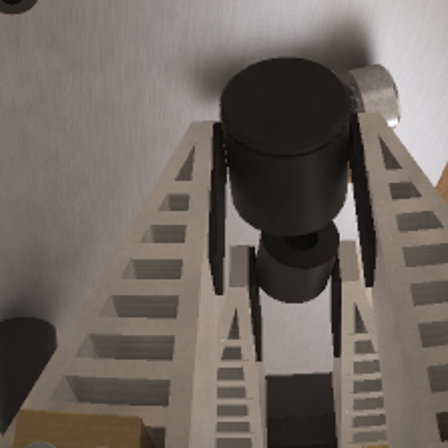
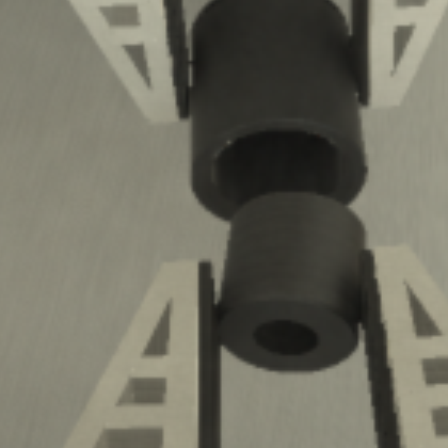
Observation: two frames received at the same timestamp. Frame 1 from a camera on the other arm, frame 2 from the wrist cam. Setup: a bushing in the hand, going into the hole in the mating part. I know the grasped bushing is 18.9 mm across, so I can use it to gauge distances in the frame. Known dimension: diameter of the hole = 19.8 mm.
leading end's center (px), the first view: x=300, y=236
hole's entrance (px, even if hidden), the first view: x=289, y=190
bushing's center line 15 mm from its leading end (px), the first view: x=292, y=268
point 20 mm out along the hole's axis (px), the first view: x=291, y=237
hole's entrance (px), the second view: x=278, y=179
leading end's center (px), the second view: x=298, y=234
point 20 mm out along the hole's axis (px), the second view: x=286, y=289
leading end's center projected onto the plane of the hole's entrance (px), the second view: x=292, y=160
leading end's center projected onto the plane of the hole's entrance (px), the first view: x=299, y=203
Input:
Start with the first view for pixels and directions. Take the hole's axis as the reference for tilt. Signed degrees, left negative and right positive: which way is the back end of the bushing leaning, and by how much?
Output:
-8°
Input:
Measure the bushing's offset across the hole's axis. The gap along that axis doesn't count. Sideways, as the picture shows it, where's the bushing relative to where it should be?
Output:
Too far right
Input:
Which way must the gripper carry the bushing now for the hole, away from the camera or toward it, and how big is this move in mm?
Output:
Away from the camera, 4.1 mm.
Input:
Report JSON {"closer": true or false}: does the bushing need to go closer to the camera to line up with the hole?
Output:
{"closer": false}
